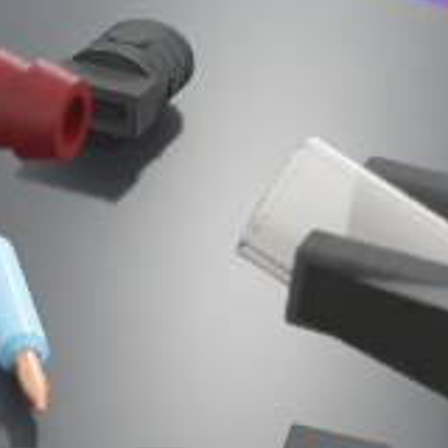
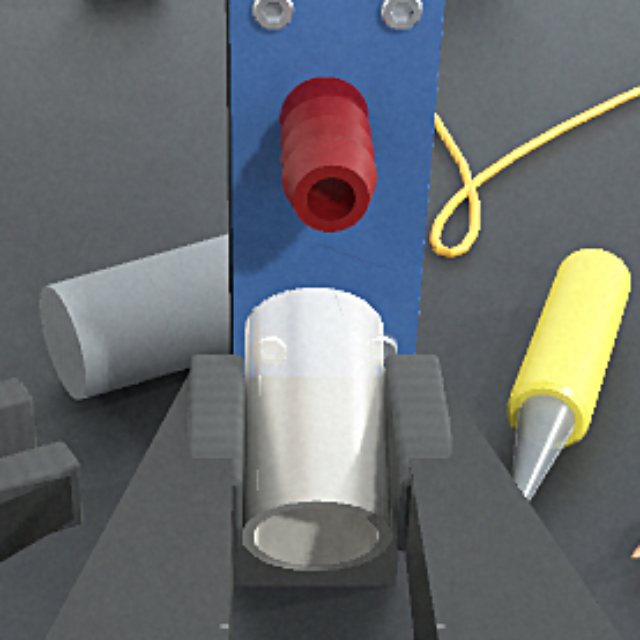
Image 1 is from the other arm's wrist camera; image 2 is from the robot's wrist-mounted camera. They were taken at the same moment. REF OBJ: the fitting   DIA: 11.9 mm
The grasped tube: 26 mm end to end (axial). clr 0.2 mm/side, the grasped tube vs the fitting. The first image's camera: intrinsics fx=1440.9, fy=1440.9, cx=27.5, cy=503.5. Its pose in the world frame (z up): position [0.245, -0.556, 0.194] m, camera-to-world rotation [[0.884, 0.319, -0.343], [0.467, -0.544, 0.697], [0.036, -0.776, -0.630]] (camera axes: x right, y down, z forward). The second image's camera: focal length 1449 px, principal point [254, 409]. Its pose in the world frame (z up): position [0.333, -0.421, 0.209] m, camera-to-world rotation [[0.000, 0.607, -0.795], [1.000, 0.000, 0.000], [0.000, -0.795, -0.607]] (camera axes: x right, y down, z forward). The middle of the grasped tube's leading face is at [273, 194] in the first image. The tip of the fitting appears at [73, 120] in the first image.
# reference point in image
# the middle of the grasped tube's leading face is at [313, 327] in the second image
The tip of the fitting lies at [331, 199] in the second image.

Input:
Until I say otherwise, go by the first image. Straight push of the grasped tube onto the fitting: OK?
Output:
No. Tilt the grasped tube's rear end 18° toward the top of the picture and 9° toward the viewer, pivoting on its leading end. Shift the grasped tube 2 mm toward the top of the picture and 2 mm away from the viewer. Then push it straight on.
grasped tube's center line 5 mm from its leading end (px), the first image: [311, 219]
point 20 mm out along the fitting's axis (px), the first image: [232, 160]
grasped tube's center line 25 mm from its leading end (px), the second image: [316, 532]
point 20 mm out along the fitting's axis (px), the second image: [338, 287]
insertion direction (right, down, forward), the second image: [0.00, -0.61, 0.79]
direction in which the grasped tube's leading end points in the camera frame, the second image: [0.01, -0.84, 0.54]
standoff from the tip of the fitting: 26 mm
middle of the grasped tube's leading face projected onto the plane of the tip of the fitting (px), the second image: [306, 208]
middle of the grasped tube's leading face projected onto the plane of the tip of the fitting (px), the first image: [61, 139]
